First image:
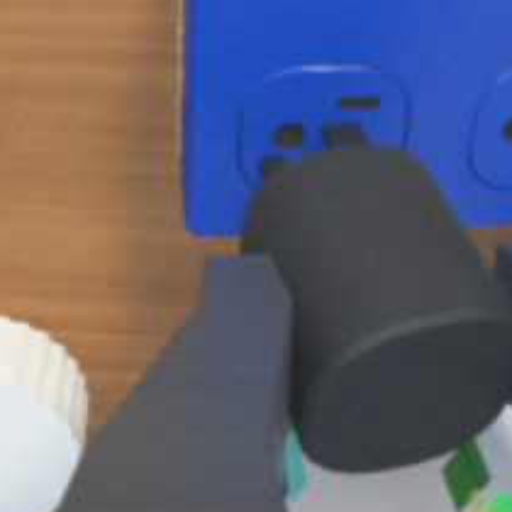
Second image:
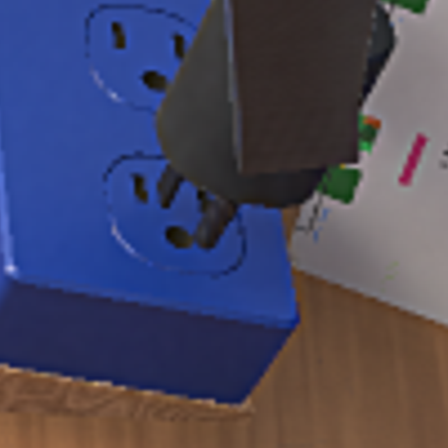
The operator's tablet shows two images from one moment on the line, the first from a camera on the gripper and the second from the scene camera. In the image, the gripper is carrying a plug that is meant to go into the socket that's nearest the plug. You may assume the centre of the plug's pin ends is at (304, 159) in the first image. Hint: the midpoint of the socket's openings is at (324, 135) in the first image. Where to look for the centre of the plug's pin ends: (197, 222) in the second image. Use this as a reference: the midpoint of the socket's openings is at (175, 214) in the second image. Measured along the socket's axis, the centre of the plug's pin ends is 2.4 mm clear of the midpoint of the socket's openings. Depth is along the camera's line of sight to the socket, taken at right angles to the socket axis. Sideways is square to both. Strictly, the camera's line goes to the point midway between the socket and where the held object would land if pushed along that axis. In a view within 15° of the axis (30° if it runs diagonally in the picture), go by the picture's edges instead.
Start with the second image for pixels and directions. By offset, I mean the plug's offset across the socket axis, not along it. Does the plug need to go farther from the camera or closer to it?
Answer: Farther from the camera, by 2 mm.
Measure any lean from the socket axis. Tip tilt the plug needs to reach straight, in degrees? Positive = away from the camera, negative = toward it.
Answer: +7°
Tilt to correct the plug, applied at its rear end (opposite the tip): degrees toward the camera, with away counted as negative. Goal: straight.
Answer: 7°
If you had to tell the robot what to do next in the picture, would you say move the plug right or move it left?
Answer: I'd say move it left.
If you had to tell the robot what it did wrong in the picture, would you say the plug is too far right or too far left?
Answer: I'd say it's too far right.
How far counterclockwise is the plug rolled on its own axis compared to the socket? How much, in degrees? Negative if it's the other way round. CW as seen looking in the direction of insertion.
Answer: 0
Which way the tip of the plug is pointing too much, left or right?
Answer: It points too much to the right.
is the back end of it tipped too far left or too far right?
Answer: left
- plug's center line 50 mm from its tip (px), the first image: (410, 383)
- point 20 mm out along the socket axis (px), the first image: (344, 210)
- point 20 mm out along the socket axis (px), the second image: (217, 145)
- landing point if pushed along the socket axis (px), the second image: (193, 230)
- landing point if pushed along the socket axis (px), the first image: (302, 151)
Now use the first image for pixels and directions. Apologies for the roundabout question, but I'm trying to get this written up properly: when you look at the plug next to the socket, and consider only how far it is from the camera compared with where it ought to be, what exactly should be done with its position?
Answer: Move it closer to the camera
